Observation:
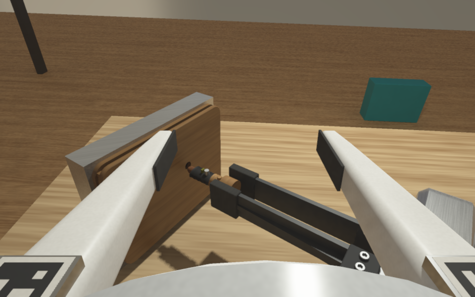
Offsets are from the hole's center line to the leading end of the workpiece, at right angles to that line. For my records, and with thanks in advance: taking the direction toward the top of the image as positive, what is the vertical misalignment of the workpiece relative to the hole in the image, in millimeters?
-2.0 mm
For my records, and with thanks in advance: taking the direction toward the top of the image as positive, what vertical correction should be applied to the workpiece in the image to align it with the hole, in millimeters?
+2.0 mm
